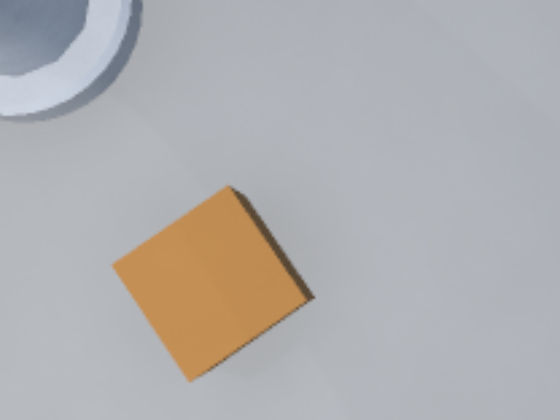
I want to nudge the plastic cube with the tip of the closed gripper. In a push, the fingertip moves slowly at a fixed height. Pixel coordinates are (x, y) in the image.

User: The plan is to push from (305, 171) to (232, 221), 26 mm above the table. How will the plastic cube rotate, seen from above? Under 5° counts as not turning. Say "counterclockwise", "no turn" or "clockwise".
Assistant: counterclockwise
